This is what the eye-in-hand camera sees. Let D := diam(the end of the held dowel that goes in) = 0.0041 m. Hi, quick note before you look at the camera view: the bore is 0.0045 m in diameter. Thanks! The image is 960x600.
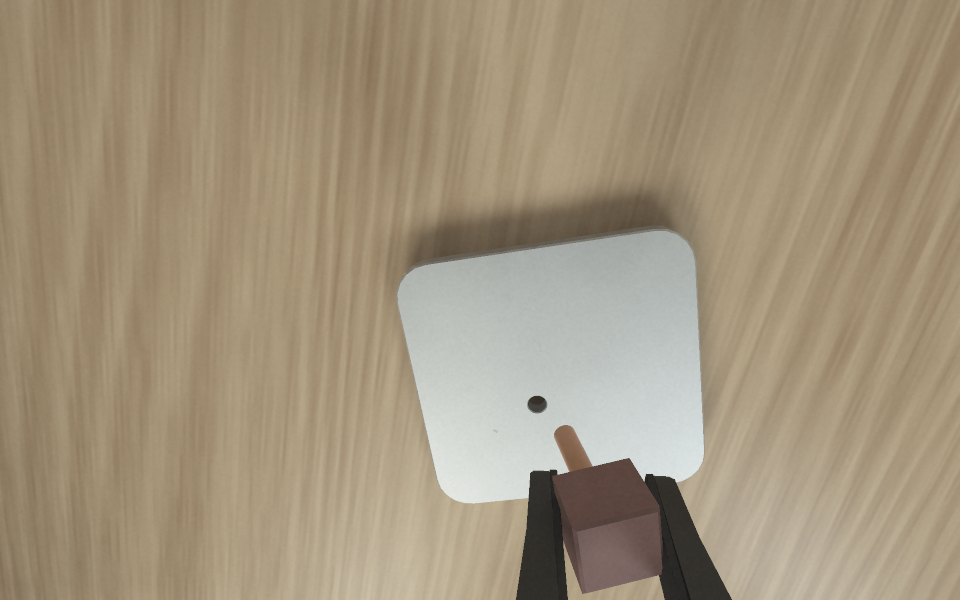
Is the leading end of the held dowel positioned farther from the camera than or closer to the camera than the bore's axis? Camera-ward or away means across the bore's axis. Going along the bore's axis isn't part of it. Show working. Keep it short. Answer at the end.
Tip at [563, 432], bore at [537, 404]
Gap along the axis ≈ 26.9 mm
Pushed straight in, it lands at [554, 370]
Its miss has a component of 32.1 px closer to the camera
Scale that way ≈ 3.75 px/mm
Offset = 32.1 / 3.75 = 8.6 mm
So: Closer
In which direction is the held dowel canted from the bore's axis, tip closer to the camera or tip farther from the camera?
Closer
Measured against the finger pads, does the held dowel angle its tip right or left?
Left
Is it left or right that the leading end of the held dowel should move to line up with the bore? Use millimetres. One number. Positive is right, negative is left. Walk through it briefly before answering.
Tip at [563, 432], bore at [537, 404]
Gap along the axis ≈ 26.9 mm
Pushed straight in, it lands at [554, 370]
Its miss has a component of 20.7 px right
Scale that way ≈ 4.2 px/mm
Offset = 20.7 / 4.2 = 4.9 mm
So: -4.9
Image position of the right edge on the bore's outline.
[546, 403]
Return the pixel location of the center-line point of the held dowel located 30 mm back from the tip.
[620, 552]
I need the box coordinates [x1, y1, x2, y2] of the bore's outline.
[527, 396, 546, 412]
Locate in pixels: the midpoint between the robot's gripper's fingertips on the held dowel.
[599, 484]
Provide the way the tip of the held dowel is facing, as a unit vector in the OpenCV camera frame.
[-0.13, -0.34, 0.93]
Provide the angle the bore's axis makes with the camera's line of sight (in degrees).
29°
